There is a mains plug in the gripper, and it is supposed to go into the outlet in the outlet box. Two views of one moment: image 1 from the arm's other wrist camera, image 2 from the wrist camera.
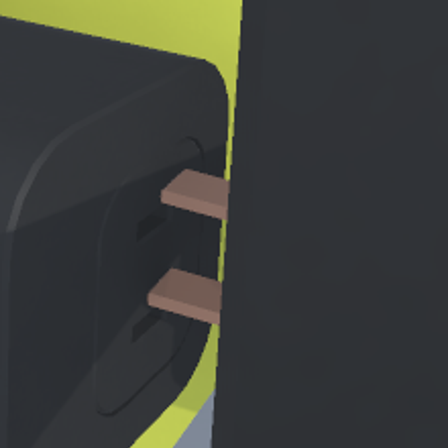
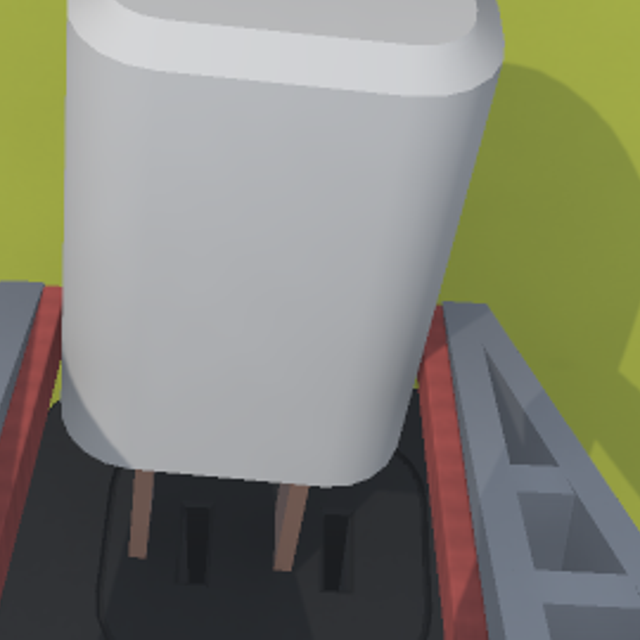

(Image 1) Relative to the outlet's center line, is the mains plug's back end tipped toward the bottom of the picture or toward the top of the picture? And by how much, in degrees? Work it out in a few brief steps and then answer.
Leading end at x=164, y=235
10 mm back along its center line: x=248, y=259
If it were straight, that would be at x=244, y=257
The difference has a component of 1.0 px toward the bottom of the picture
At about 9.29 px/mm, that's 1.0 / 9.29 = 0.1 mm
Its back end leans asin(0.1 / 10) = 1° that way, so its leading end points toward the top of the picture
So: Down, 1°
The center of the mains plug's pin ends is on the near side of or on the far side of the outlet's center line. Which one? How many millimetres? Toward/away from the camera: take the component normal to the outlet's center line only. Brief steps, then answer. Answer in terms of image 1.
Image 1: leading end at x=164, y=235, outlet at x=152, y=273
Image 2: leading end at x=211, y=534, outlet at x=265, y=546
Let g be the gap along the axis, d the offset away from image 1's camera, and s the offset downward in image 1
s ≈ -4.4 mm
In image 1 it looks -0.1 mm out along the axis: 0.91 g + 0.42 d + 0.01 s = -0.1
In image 2 it looks 0.7 mm out along the axis: 0.43 g + 0.78 d - 0.45 s = 0.7
Solving: g = 0.9 mm, d = -2.2 mm
So: Near side, 2.2 mm
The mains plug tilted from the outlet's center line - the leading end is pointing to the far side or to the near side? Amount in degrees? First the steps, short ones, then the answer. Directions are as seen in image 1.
If it were straight, the mains plug would be seen about 65° from end-on
It's seen about 73° from end-on
Its back end leans 73 - 65 = 8° to the far side, so its leading end points to the near side
So: Near side, 8°
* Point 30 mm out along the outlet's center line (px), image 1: x=402, y=342
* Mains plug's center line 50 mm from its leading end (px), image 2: x=271, y=113
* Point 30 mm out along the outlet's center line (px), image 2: x=274, y=360
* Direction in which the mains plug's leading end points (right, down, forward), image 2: [-0.10, 0.77, 0.63]
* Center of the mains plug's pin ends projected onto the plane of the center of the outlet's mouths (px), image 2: x=211, y=539
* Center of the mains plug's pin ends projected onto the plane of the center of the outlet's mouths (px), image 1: x=156, y=233
